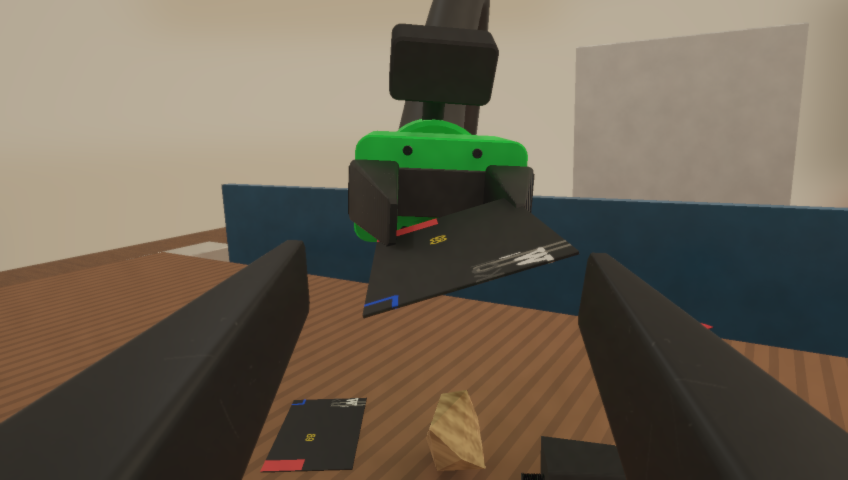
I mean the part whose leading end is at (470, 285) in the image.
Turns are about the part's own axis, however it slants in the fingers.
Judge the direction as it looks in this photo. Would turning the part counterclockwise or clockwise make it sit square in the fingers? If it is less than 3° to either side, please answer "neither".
Clockwise

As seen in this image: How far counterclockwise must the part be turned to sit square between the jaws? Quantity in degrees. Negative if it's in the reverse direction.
-19
